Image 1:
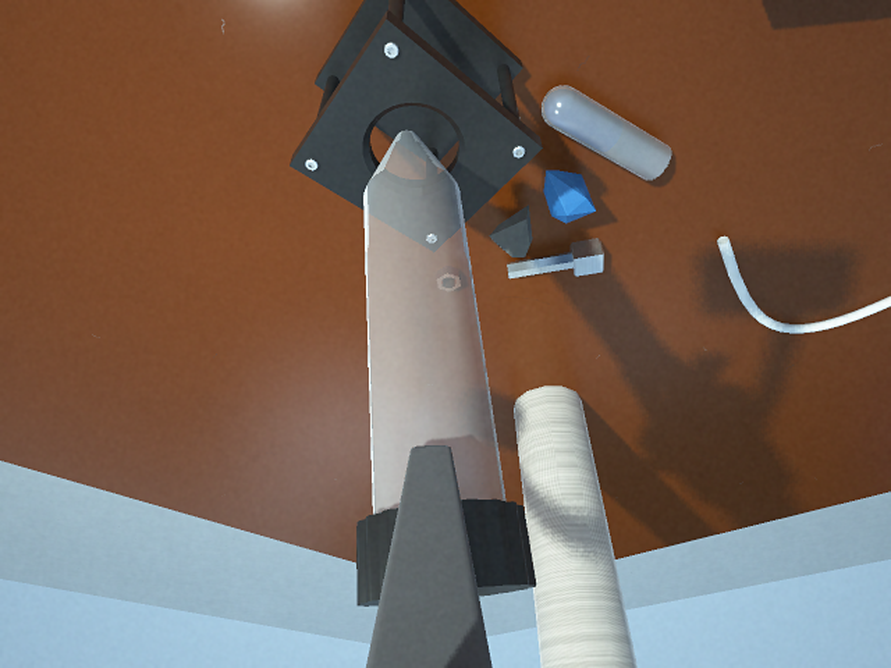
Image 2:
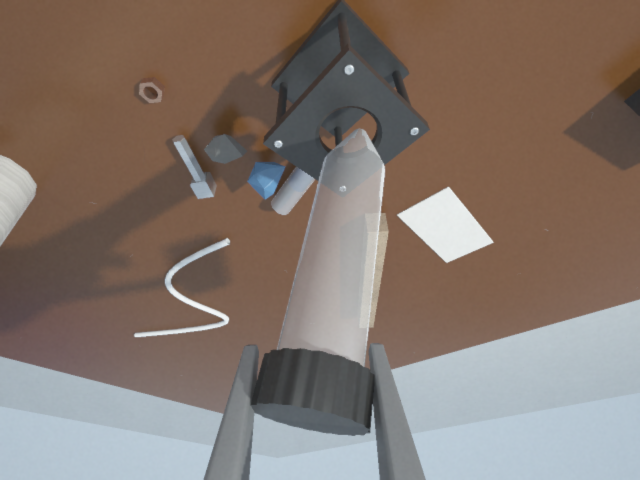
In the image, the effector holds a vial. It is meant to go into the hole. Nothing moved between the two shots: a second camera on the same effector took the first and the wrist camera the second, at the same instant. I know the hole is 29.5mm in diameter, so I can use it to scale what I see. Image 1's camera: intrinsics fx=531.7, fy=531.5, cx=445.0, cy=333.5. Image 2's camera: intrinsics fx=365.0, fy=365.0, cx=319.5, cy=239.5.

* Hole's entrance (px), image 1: (414, 152)
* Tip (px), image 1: (406, 139)
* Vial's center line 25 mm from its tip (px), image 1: (412, 198)
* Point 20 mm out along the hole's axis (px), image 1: (412, 189)
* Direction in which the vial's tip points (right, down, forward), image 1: [-0.10, -0.87, 0.49]
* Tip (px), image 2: (359, 134)
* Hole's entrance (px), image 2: (348, 136)
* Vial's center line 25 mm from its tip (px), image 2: (353, 169)
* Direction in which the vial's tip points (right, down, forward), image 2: [0.17, -0.80, 0.57]
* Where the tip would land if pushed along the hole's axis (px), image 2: (359, 133)
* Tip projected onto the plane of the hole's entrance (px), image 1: (406, 138)

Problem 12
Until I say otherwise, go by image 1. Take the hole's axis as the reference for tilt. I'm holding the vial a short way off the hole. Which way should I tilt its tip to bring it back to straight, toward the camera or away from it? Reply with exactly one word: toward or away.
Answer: away

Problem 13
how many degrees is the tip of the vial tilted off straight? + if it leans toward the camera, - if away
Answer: +10.3°

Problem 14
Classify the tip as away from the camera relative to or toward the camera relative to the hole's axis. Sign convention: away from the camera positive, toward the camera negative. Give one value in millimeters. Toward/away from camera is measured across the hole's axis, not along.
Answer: -5

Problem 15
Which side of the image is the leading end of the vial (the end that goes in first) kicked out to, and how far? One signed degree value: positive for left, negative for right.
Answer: 5.7°

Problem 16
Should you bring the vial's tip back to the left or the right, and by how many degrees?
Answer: The right, 5.7°
